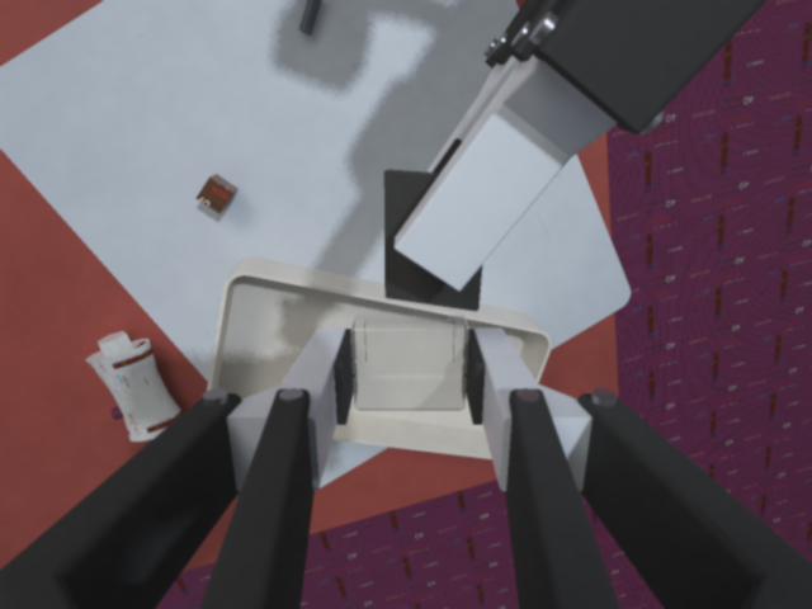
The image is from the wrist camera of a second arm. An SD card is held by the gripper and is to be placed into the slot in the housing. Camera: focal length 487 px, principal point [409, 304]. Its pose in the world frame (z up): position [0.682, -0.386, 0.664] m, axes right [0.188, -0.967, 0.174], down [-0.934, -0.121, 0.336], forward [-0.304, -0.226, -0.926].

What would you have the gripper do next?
Tilt the SD card's rear end 2° to the far side, pivoting on its leading end. Turn it 18° counterclockwise, as seen from its rear end. Move the SD card 5.6 mm left and 9.2 mm to the far side. Then push it straight in.
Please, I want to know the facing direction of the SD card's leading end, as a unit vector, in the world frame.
[-0.98, -0.19, -0.09]
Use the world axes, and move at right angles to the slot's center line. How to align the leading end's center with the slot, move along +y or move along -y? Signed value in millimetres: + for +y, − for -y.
3.7
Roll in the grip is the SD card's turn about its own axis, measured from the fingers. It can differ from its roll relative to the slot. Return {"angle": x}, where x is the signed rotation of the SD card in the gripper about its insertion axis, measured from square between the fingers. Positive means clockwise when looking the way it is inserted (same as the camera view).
{"angle": 18}
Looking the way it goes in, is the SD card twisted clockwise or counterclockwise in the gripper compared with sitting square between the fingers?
It's twisted clockwise in the gripper.
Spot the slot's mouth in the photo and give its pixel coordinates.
[409, 321]
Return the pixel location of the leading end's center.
[431, 303]
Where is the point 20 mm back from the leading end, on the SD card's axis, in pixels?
[434, 225]
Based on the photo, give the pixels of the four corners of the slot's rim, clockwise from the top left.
[365, 319], [454, 319], [455, 324], [364, 324]
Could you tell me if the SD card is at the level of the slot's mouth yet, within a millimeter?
No
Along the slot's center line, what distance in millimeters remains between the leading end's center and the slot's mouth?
9.4 mm
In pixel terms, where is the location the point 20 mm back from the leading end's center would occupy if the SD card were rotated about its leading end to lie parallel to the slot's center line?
[432, 225]
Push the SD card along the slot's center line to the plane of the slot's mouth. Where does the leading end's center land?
[430, 336]
